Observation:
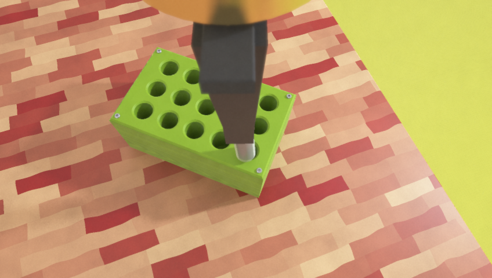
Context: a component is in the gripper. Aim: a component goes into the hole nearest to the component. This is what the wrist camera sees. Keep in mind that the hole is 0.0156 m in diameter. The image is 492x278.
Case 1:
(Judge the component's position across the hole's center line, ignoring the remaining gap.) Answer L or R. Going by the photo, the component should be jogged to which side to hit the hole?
R
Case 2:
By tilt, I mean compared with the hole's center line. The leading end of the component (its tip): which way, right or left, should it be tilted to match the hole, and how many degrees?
Left, 5°
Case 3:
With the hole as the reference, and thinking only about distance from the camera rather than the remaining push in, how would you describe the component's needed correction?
Further from the camera
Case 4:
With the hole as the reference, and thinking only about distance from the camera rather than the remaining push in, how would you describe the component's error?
Closer to the camera than the target
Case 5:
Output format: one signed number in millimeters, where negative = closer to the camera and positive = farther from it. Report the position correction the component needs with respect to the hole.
4
